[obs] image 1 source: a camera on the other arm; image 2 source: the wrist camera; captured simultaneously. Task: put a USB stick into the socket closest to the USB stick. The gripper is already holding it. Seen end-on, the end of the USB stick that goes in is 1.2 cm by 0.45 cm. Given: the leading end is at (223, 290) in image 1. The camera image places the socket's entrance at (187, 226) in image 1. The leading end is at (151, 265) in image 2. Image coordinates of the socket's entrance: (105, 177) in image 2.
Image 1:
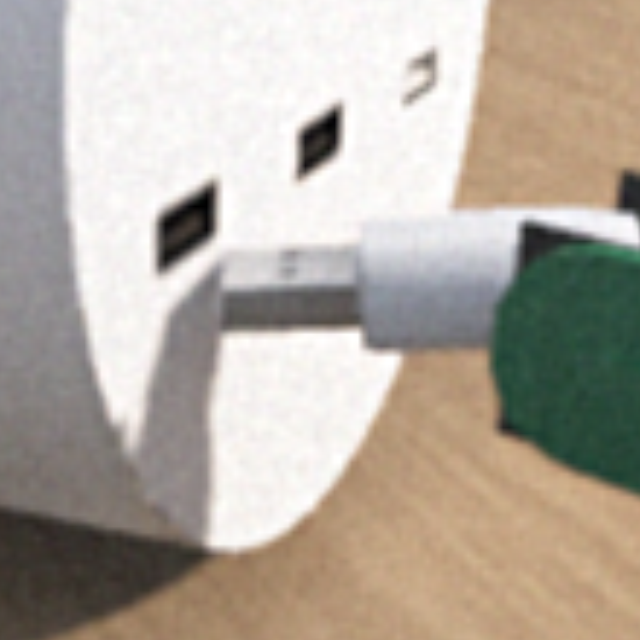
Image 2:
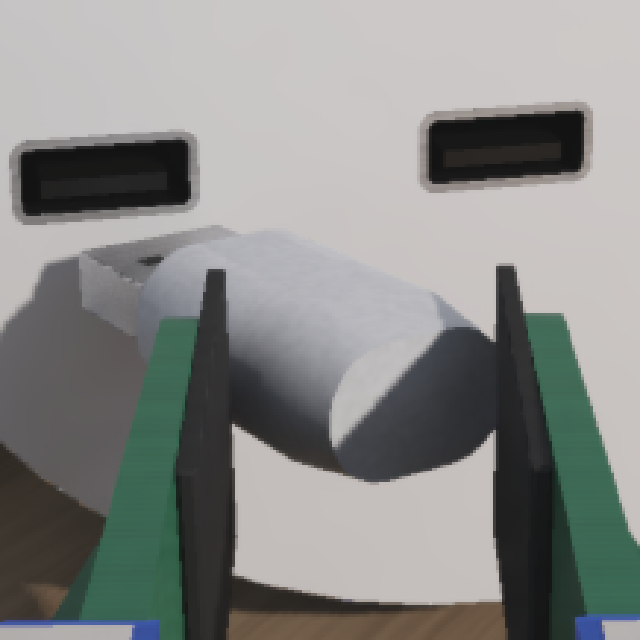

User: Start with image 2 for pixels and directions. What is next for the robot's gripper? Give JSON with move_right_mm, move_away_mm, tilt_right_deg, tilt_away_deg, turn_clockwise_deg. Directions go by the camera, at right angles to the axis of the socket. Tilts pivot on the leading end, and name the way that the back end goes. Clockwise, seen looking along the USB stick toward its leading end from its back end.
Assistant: {"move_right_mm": -1.0, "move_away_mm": -7.1, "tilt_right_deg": -20, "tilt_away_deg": -2, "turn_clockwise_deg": 0}
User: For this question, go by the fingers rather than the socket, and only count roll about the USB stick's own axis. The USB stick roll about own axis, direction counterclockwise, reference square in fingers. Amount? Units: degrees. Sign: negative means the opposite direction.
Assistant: 1
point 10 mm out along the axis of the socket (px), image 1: (295, 240)
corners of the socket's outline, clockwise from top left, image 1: (156, 216), (217, 178), (217, 235), (156, 276)
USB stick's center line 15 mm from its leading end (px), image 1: (394, 283)
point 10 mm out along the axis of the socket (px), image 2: (121, 222)
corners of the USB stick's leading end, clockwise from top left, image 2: (77, 250), (220, 222), (222, 278), (81, 308)
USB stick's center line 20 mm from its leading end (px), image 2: (287, 335)
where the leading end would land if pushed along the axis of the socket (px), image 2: (147, 254)
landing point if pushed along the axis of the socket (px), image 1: (201, 287)
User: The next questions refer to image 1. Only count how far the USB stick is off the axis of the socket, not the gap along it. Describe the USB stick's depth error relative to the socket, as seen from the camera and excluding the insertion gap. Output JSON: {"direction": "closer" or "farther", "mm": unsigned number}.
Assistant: {"direction": "farther", "mm": 5.0}
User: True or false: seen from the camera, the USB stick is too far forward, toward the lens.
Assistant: False
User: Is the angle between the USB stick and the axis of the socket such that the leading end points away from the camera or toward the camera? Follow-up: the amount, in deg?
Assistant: 17° toward
